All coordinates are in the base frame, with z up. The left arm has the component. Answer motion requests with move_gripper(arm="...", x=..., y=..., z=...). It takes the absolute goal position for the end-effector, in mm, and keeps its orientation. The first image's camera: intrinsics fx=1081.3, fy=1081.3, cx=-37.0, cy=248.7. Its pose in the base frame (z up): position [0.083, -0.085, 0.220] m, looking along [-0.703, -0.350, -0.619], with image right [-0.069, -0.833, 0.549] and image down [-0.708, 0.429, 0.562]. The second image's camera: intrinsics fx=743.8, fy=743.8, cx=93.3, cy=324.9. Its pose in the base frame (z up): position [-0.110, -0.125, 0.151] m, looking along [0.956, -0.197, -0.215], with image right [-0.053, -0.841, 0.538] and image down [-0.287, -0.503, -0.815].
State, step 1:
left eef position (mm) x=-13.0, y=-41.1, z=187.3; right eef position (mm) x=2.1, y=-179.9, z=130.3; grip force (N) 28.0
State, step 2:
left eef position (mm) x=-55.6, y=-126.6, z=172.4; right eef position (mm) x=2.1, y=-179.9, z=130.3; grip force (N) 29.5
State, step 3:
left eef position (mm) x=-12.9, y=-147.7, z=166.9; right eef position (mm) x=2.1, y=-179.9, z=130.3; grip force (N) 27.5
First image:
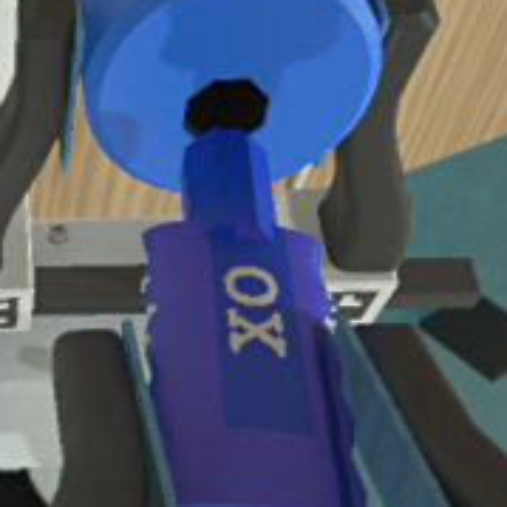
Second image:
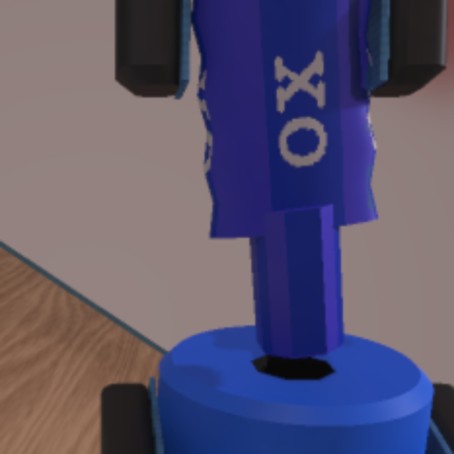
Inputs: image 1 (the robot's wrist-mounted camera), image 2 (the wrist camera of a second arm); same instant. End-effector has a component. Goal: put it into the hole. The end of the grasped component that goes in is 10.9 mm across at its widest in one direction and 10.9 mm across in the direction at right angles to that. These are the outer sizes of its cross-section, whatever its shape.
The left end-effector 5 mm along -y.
move_gripper(arm="left", x=-12.9, y=-152.7, z=166.9)
